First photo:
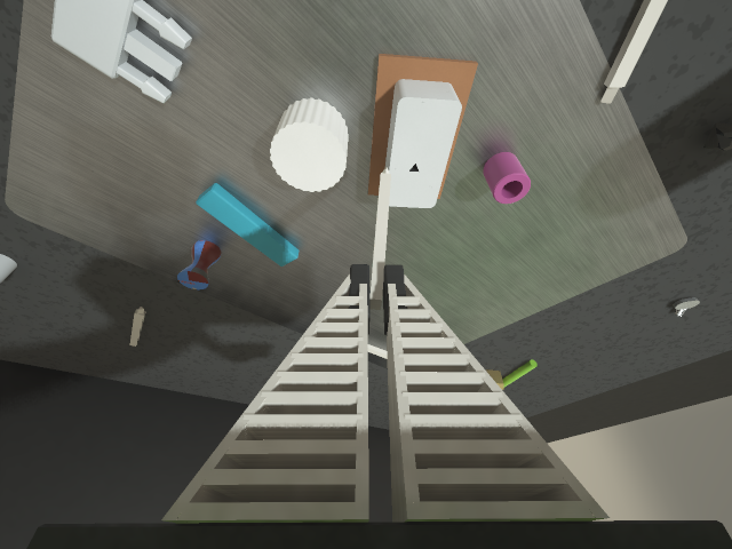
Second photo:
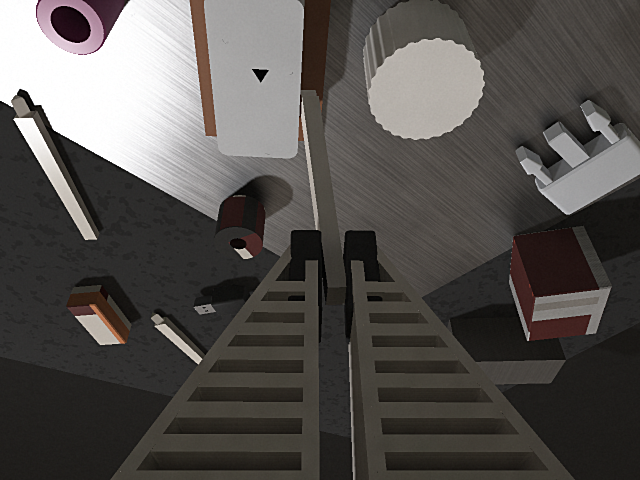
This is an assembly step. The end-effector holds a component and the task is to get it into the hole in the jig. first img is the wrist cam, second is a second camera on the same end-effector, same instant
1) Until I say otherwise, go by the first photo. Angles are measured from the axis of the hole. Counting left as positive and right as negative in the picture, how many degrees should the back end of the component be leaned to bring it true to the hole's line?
-5°
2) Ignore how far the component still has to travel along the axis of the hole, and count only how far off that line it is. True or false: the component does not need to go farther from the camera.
False
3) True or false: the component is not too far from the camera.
True
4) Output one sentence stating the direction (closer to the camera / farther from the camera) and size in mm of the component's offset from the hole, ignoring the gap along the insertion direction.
The component is 5.6 mm closer to the camera.
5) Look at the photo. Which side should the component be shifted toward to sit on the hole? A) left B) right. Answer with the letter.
B
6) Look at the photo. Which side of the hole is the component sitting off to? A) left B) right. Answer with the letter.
A
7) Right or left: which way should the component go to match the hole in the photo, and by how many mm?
Right, 14.3 mm
